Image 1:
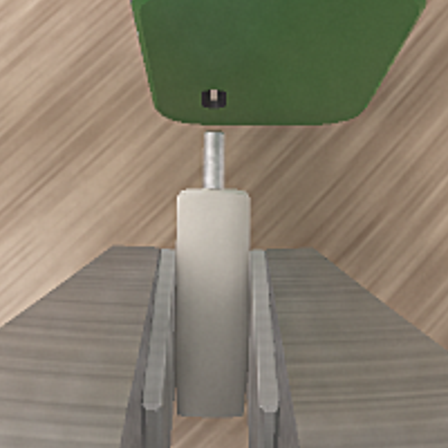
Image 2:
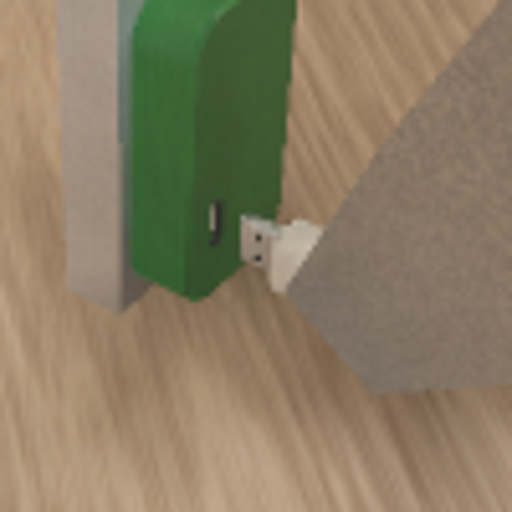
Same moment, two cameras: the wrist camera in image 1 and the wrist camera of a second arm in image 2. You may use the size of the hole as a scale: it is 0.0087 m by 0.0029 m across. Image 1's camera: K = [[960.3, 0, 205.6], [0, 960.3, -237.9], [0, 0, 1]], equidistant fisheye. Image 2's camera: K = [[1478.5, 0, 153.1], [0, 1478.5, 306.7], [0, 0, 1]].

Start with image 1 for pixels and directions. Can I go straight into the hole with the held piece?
Yes. It's lined up and straight, so guide it straight in.
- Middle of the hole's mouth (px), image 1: [213, 99]
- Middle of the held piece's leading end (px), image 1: [214, 137]
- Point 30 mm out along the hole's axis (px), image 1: [209, 352]
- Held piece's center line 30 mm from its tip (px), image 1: [210, 393]
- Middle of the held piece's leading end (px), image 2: [244, 235]
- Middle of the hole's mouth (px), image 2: [217, 223]
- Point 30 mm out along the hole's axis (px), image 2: [393, 304]
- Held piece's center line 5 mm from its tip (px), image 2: [272, 248]
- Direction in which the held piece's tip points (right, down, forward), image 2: [-0.81, -0.40, 0.43]
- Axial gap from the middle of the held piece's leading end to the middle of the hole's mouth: 4.7 mm
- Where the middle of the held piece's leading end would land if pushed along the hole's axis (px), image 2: [217, 223]
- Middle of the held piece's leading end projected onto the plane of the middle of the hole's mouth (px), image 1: [215, 99]
